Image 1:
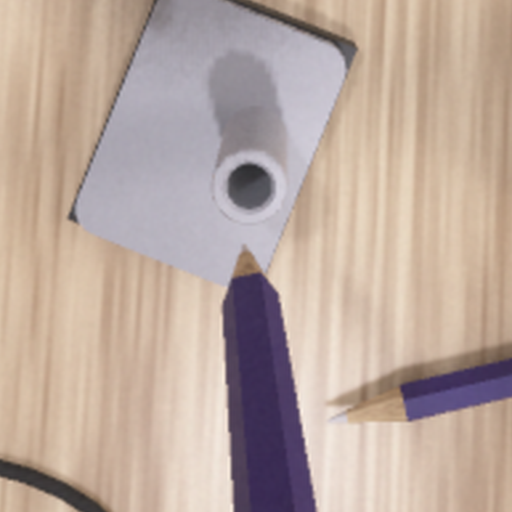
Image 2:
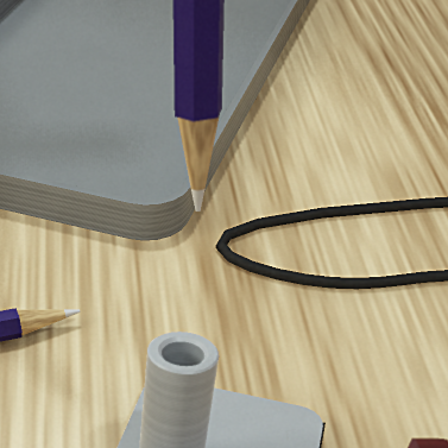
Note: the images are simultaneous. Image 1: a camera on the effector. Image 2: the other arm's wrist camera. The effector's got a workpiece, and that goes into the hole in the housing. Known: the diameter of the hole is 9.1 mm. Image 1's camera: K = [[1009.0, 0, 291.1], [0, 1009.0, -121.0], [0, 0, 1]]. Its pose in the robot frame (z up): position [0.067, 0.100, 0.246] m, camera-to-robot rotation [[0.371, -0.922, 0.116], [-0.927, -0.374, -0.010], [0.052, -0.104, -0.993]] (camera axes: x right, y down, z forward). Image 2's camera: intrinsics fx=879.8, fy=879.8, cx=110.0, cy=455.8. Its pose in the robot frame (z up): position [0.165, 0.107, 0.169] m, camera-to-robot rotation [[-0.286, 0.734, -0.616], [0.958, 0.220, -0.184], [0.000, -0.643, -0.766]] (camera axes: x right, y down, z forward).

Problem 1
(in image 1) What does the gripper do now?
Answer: Tilt the workpiece's tail end 6° left, pivoting on its leading end. Move the workpiece 1 mm farther from the camera. Then push it straight in.
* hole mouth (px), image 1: (249, 187)
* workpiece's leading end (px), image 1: (244, 246)
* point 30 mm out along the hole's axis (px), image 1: (241, 247)
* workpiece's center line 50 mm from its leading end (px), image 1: (266, 435)
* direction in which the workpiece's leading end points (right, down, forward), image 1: [-0.10, -0.07, 0.99]
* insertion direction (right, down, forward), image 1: [0.00, -0.03, 1.00]
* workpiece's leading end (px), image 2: (197, 210)
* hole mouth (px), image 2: (183, 351)
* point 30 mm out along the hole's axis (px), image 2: (198, 218)
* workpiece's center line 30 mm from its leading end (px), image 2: (198, 35)
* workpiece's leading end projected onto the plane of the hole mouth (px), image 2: (181, 353)
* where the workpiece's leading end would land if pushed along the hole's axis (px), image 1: (252, 182)
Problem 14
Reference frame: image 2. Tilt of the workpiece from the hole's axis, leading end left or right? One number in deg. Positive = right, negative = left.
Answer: 6
